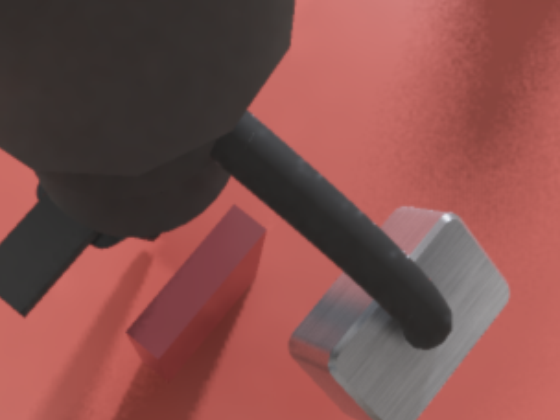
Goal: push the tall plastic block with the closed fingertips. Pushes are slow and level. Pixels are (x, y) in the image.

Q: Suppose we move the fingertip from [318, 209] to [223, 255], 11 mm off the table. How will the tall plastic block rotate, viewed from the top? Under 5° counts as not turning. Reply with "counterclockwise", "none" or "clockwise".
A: counterclockwise
